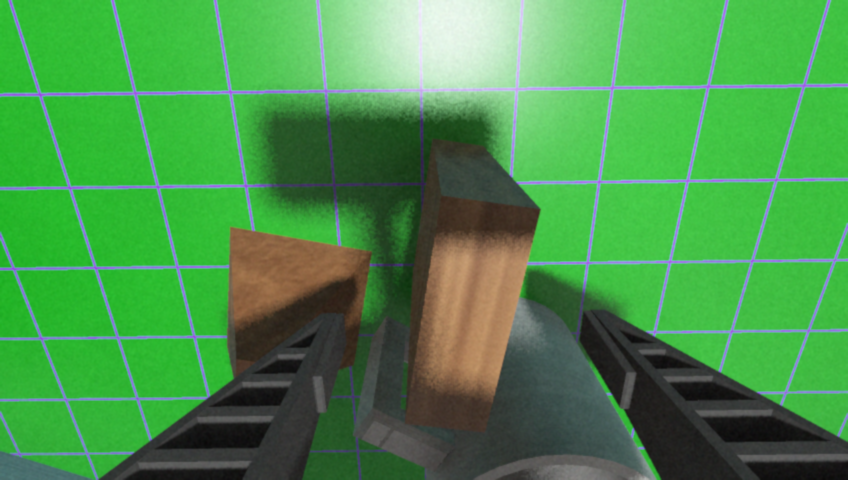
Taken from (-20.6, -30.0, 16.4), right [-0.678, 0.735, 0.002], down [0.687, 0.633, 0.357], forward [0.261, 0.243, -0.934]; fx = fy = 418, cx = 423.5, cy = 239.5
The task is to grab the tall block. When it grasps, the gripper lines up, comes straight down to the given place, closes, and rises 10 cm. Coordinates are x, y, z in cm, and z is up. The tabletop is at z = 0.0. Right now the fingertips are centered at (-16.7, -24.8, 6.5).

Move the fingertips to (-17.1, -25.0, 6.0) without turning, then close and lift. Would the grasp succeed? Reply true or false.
true

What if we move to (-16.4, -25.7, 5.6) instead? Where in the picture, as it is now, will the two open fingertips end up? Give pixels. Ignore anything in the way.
(320, 300) and (542, 297)

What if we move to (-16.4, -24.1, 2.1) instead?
(374, 280) and (546, 278)

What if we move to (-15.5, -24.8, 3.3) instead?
(340, 299) and (523, 296)

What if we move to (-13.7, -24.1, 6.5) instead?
(302, 404) and (519, 402)
